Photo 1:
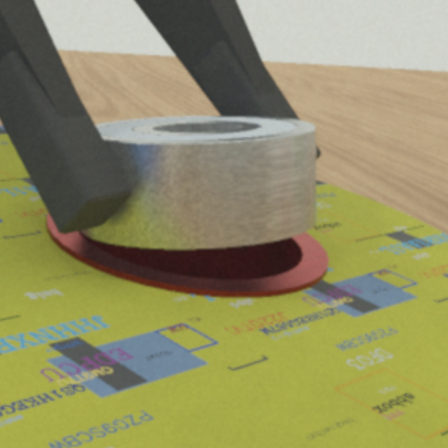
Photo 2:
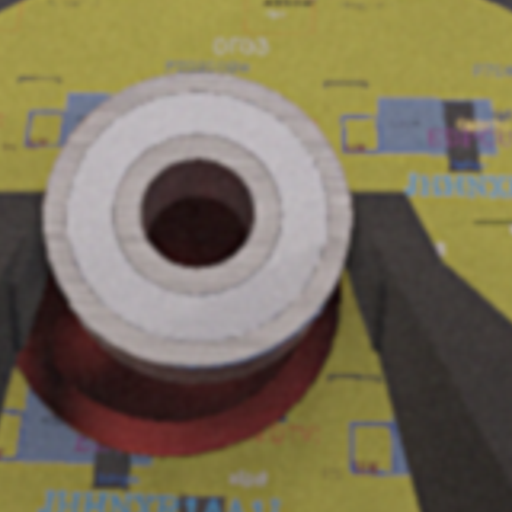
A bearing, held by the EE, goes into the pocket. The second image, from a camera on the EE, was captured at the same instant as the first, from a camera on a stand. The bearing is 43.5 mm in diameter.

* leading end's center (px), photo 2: [197, 245]

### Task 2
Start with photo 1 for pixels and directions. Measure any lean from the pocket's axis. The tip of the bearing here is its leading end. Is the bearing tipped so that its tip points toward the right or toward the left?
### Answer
Its tip points toward the right.

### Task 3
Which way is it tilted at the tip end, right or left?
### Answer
right
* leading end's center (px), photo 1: [199, 221]
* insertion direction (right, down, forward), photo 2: [0.04, 0.46, 0.88]
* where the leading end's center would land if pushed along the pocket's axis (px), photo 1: [194, 246]
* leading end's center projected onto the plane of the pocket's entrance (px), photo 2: [198, 259]
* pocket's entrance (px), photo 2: [171, 288]
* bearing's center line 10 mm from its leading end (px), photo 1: [198, 168]
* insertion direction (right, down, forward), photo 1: [-0.18, 0.97, 0.16]
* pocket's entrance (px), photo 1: [189, 234]
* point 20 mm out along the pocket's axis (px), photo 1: [207, 133]
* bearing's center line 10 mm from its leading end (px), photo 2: [197, 227]
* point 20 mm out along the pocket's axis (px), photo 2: [163, 229]

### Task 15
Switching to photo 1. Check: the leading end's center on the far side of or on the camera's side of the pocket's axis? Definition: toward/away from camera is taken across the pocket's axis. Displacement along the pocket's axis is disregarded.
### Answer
camera's side

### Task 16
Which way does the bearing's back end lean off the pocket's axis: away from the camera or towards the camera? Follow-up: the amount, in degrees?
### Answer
6° away

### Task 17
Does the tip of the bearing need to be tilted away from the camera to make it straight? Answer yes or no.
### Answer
yes
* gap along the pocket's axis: 4.9 mm

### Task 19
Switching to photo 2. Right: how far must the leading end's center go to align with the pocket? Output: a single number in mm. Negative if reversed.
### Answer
-4.8

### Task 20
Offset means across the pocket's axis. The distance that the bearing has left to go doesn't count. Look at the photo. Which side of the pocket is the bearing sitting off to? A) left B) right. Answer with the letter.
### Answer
B
